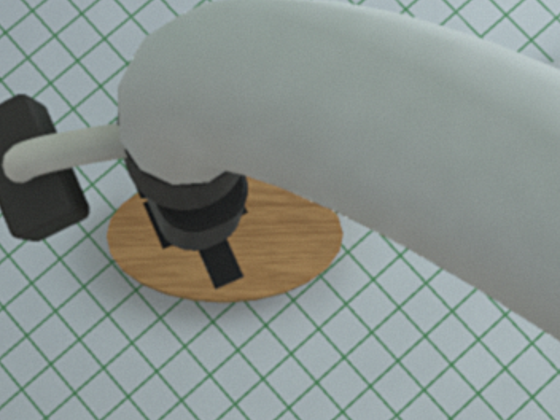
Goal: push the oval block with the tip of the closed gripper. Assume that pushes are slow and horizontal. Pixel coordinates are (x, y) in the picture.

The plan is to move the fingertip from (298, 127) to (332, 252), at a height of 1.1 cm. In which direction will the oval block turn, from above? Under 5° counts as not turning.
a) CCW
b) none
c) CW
c
